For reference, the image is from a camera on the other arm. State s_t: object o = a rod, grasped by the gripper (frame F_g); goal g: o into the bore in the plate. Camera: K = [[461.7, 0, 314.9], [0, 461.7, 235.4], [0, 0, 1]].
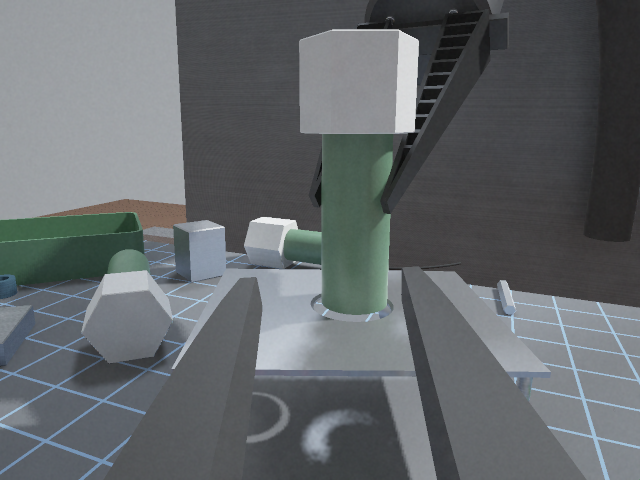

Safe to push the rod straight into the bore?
Yes. It's lined up and straight, so guide it straight in.
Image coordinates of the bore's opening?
(351, 304)
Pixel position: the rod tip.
(354, 301)
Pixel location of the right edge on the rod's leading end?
(386, 302)
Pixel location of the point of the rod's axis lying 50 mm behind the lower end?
(356, 190)
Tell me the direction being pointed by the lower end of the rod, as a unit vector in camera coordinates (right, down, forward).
[0.00, 0.97, 0.24]
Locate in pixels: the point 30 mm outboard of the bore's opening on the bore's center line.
(354, 238)
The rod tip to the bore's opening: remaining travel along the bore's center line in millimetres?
0.5 mm
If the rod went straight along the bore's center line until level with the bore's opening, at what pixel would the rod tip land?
(354, 302)
